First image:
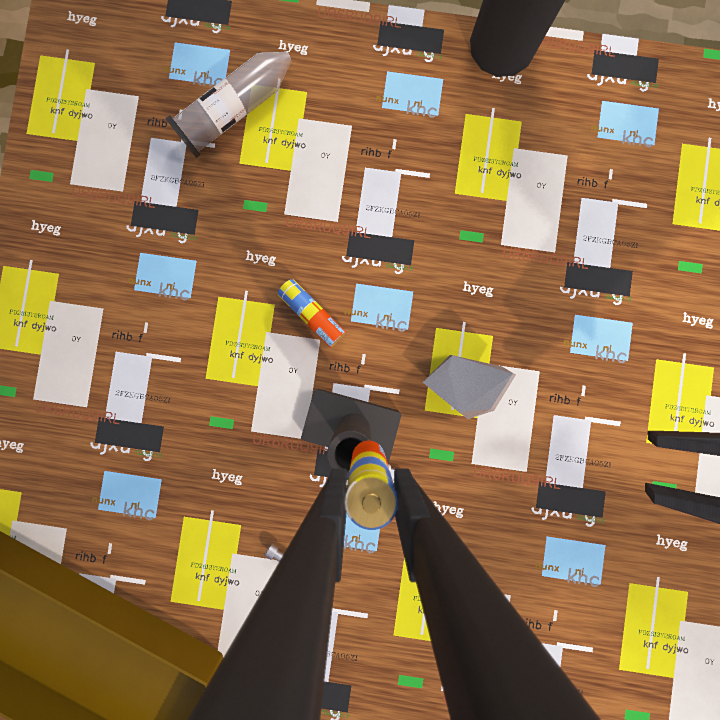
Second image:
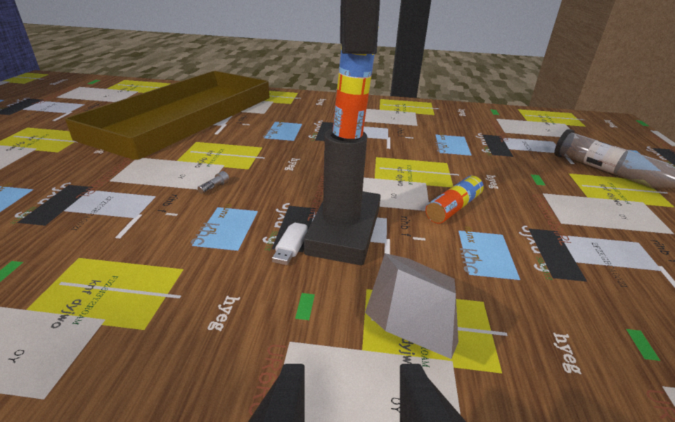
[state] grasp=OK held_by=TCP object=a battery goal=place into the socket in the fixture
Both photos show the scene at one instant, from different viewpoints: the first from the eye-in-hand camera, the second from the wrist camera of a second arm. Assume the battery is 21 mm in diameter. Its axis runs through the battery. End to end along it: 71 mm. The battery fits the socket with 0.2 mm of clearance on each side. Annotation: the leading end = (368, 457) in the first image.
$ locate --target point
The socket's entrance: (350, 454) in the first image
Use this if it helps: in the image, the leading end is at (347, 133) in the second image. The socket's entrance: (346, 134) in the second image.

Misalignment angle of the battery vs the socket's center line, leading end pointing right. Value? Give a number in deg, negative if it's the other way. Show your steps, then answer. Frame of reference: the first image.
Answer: Leading end at (368, 457)
50 mm back along its center line: (370, 484)
If it were straight, that would be at (371, 492)
The difference has a component of 1.3 px left
At about 2.17 px/mm, that's 1.3 / 2.17 = 0.6 mm
Its tail end leans asin(0.6 / 50) = 1° that way, so its leading end points right
Final answer: 1
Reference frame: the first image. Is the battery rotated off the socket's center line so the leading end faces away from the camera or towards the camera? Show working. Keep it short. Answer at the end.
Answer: If it were straight, the battery would be seen about 18° from end-on
It's seen about 14° from end-on
Its tail end leans 18 - 14 = 4° towards the camera, so its leading end points away from the camera
Final answer: away
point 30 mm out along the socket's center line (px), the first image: (348, 471)
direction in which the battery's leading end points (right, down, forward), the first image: [0.02, 0.09, 1.00]
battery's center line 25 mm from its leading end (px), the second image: (352, 97)
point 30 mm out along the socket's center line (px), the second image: (348, 93)
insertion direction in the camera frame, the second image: [-0.04, 0.83, 0.55]
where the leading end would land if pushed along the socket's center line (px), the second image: (347, 141)
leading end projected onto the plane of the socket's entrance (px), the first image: (368, 454)
